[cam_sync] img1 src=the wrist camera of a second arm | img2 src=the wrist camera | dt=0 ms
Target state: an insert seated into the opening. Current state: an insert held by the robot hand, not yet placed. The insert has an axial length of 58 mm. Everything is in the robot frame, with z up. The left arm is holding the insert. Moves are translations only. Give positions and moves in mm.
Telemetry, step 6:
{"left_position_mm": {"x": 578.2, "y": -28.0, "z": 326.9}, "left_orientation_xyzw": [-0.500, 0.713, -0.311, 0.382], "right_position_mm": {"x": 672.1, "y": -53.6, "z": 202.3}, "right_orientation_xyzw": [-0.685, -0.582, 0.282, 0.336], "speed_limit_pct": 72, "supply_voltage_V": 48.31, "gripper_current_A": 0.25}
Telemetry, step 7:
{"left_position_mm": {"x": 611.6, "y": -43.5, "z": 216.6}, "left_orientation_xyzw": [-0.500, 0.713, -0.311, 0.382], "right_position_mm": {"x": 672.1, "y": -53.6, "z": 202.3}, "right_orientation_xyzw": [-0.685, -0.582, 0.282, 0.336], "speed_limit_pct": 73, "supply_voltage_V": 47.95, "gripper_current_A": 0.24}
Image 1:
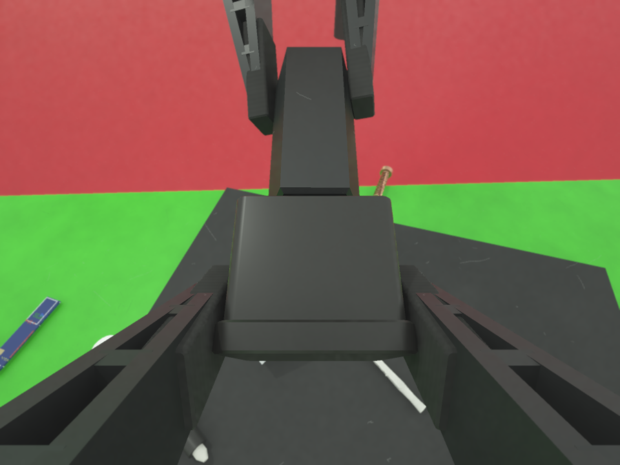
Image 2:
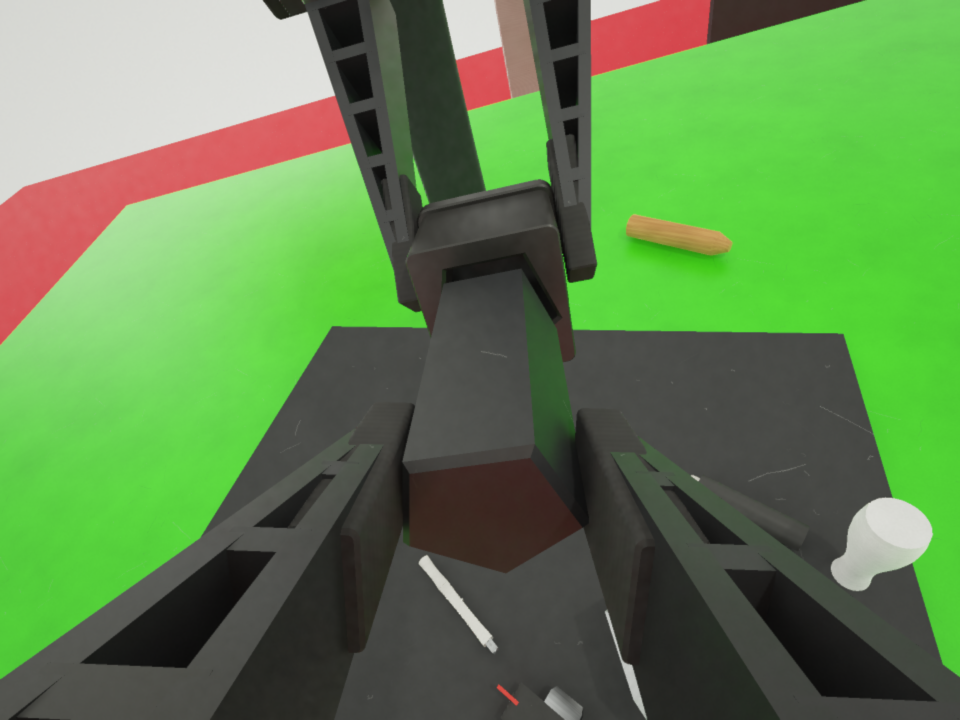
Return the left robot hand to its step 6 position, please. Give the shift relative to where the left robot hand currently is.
{"x": -33.4, "y": 15.5, "z": 110.3}

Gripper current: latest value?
0.24 A

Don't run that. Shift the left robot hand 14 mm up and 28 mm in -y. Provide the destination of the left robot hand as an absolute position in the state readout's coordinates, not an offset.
{"x": 611.6, "y": -71.5, "z": 230.6}
